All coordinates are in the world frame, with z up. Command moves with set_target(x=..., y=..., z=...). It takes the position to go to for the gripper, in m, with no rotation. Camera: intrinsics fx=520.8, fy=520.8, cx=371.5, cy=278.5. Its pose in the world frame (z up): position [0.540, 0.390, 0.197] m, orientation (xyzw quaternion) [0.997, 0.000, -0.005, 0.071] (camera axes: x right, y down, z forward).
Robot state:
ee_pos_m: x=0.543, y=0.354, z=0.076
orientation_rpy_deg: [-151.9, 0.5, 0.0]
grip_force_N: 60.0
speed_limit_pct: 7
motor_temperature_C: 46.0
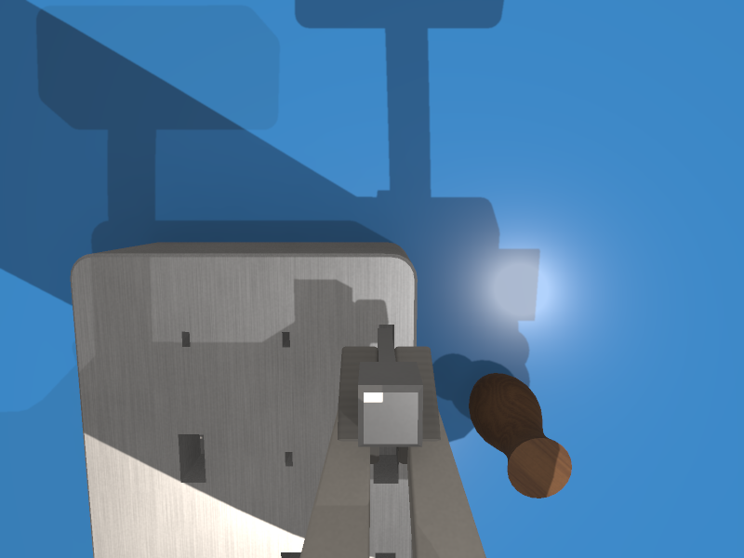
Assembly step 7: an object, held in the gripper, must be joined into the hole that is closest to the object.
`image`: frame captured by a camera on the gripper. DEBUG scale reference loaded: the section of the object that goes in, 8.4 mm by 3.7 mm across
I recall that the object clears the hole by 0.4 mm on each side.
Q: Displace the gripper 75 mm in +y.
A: set_target(x=0.543, y=0.429, z=0.076)
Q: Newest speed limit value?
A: 7%
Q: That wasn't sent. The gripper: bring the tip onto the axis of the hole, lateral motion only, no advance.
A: set_target(x=0.544, y=0.352, z=0.076)
